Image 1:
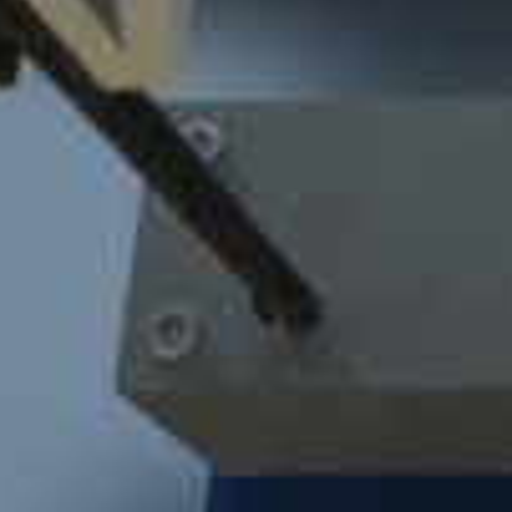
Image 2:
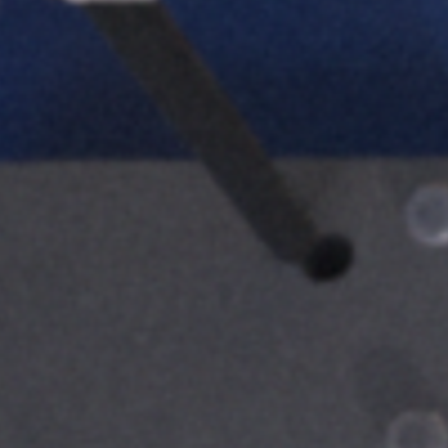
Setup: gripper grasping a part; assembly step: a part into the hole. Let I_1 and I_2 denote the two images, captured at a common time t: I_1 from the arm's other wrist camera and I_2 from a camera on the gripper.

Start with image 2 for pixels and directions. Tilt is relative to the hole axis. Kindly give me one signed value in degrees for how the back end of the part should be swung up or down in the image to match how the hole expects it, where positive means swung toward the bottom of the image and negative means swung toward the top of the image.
+2°
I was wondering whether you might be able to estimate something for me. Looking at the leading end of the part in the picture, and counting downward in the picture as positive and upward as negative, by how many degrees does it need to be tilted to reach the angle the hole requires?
-2°
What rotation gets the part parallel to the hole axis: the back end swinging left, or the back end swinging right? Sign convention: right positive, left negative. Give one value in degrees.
0
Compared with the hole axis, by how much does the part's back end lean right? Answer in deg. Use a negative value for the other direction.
0
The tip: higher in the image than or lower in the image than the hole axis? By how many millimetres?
higher, 1.3 mm
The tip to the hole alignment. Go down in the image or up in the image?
down
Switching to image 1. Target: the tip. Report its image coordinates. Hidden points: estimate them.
(301, 312)
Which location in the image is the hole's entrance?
(274, 300)
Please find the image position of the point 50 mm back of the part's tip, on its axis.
(117, 106)
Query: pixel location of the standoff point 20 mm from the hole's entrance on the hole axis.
(212, 226)
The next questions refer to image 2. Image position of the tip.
(294, 241)
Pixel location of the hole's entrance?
(326, 256)
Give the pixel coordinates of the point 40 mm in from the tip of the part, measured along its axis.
(143, 33)
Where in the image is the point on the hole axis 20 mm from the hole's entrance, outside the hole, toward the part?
(262, 172)
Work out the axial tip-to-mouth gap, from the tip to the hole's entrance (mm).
0.2 mm
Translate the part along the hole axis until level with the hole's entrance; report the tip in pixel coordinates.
(294, 241)
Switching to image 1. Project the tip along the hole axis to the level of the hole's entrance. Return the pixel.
(302, 313)
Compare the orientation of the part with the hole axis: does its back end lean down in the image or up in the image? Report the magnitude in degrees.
down, 2 deg
